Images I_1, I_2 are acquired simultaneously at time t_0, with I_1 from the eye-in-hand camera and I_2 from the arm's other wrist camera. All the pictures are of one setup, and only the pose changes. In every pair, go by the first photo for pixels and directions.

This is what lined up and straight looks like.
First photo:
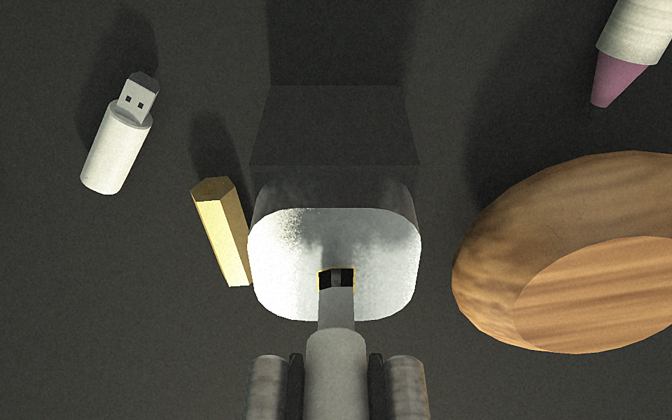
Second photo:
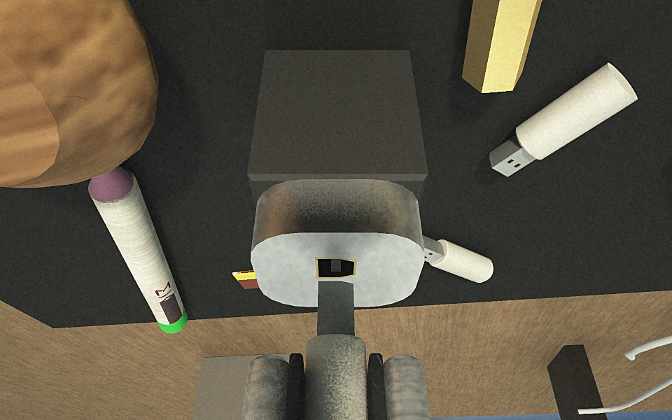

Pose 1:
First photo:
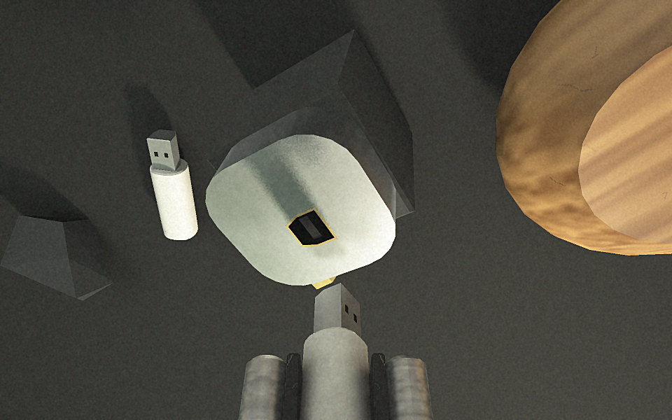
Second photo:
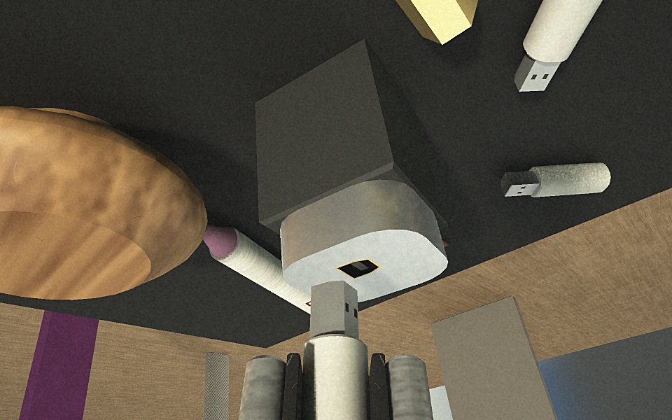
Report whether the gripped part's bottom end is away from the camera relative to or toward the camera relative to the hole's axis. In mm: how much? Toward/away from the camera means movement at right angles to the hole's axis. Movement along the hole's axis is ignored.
10 mm away
